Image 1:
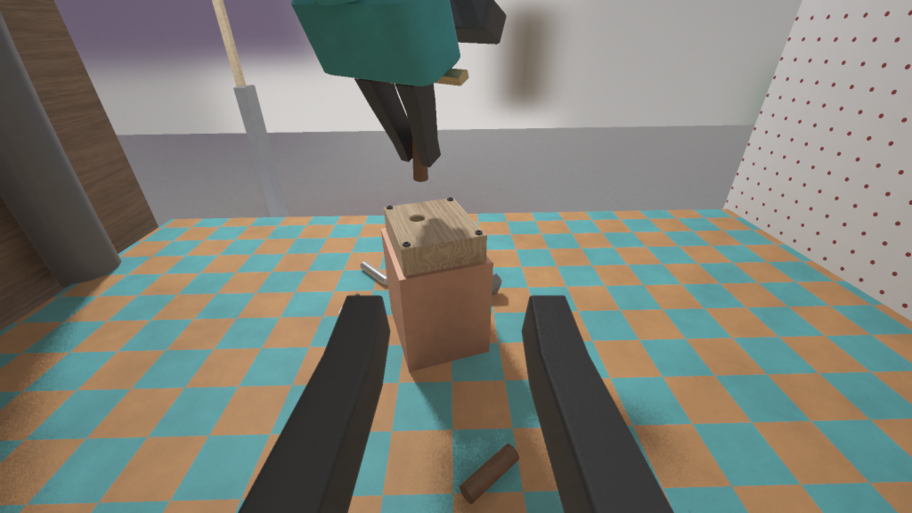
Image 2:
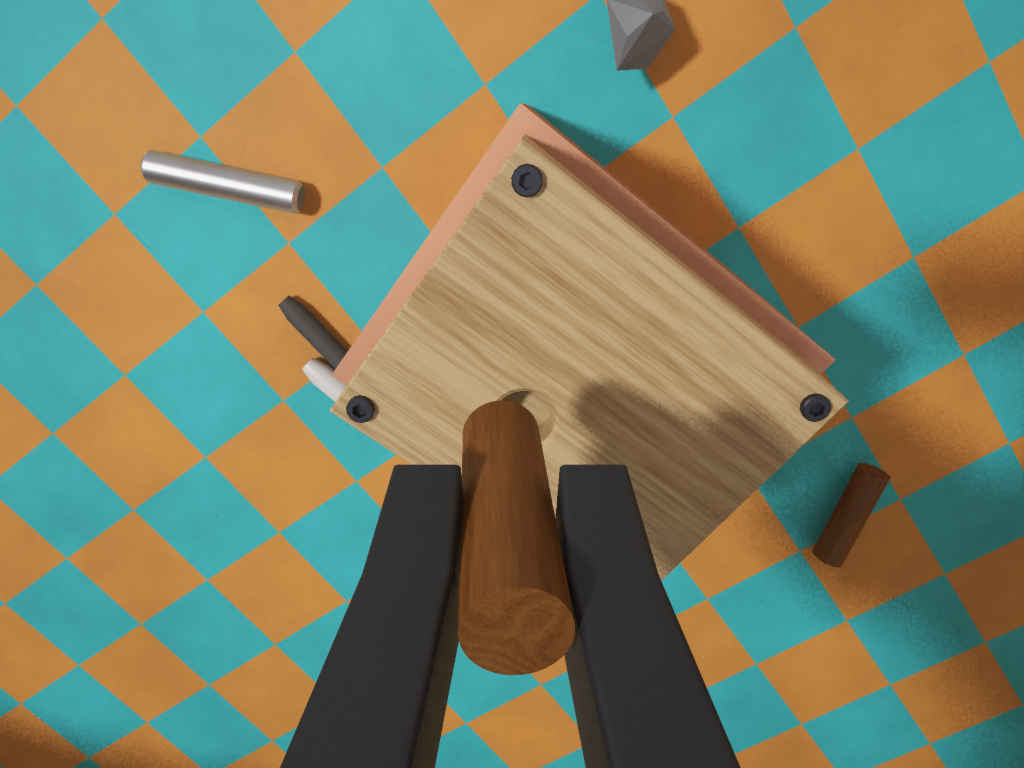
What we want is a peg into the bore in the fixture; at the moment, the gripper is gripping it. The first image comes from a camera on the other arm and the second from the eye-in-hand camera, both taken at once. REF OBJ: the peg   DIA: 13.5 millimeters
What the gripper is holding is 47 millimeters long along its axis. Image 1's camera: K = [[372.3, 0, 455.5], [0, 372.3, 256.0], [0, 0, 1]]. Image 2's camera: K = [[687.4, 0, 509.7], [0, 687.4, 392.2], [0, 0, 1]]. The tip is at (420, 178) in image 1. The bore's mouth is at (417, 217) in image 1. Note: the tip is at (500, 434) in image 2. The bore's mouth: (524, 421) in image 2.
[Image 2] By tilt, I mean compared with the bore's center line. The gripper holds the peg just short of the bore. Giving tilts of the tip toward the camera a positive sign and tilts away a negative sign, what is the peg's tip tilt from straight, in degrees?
+3°
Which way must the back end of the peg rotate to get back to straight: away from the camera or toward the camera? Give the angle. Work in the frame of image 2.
Toward the camera, 3°
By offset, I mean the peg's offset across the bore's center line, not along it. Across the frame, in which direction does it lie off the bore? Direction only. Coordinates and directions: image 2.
left
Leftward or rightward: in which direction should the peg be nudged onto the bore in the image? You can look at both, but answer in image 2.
Rightward
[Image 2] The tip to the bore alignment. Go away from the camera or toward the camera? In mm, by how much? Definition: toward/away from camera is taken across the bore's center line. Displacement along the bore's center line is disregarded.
12 mm away
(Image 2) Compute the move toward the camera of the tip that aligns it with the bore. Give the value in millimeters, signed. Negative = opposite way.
-12
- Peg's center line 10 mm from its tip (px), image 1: (420, 168)
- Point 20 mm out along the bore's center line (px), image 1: (415, 197)
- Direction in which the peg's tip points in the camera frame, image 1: [-0.03, 0.81, 0.59]
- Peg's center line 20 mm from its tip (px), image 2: (506, 499)
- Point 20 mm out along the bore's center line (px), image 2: (522, 462)
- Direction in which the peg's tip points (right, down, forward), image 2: [-0.05, -0.43, 0.90]
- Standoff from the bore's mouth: 33 mm
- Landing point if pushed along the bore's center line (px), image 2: (508, 368)
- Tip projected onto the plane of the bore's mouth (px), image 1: (422, 212)
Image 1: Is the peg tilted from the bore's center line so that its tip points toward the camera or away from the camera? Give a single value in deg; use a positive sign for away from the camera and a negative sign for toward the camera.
6
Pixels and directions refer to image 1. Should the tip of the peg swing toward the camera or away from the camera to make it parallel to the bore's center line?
Toward
